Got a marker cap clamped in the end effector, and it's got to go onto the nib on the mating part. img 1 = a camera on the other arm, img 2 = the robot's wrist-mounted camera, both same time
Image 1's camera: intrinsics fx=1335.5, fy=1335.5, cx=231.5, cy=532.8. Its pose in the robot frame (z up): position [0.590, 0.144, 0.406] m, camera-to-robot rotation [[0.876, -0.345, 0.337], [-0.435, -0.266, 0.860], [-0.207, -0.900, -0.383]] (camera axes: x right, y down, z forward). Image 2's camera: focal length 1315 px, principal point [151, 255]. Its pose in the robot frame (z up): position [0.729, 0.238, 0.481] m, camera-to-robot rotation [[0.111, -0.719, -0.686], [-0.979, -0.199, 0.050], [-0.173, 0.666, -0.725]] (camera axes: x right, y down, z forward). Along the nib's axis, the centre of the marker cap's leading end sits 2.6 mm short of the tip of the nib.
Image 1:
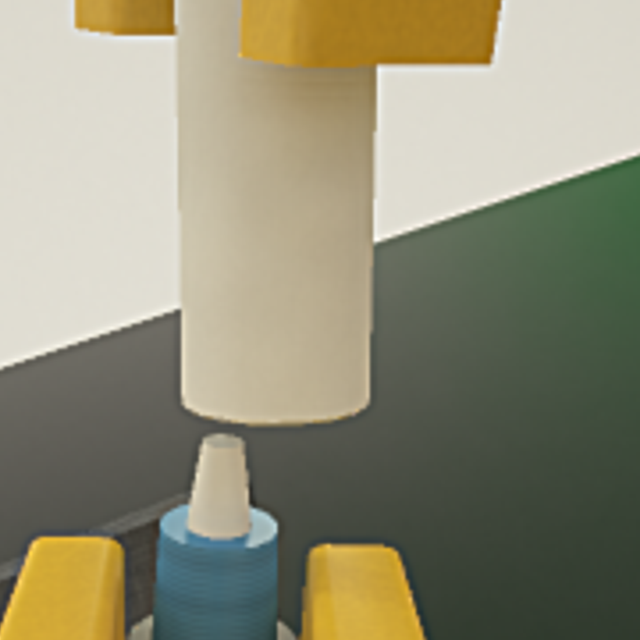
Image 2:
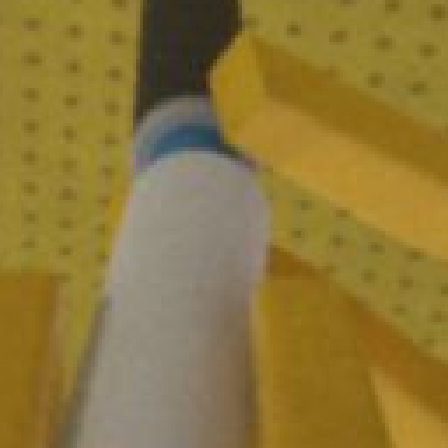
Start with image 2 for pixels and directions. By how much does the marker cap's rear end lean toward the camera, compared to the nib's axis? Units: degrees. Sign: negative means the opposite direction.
1
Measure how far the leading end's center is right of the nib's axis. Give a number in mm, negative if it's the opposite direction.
0.5
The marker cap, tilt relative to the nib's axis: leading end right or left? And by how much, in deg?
right, 6 deg
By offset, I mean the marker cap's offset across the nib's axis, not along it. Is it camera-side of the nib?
Yes.
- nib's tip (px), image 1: [222, 441]
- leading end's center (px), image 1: [275, 403]
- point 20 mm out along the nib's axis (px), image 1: [234, 194]
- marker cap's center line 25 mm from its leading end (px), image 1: [276, 86]
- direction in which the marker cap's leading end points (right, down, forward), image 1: [0.01, 0.95, 0.32]
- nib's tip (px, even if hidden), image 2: [195, 239]
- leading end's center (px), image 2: [198, 213]
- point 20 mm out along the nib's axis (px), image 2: [197, 341]
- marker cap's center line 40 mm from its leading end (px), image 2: [153, 442]
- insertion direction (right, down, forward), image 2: [0.02, -0.51, 0.86]
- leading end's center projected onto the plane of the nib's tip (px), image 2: [198, 201]
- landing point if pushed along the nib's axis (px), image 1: [273, 433]
